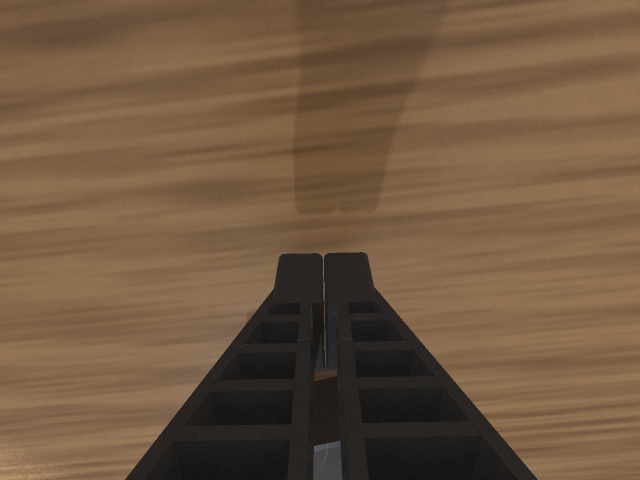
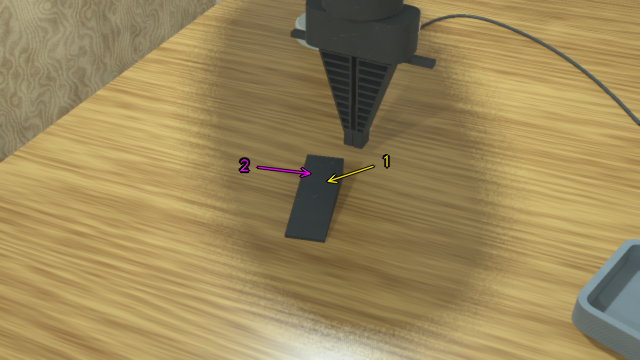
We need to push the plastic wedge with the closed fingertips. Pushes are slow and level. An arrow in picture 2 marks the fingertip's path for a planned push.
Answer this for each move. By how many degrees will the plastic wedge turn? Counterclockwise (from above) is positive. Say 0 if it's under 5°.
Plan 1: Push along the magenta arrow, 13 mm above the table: -17
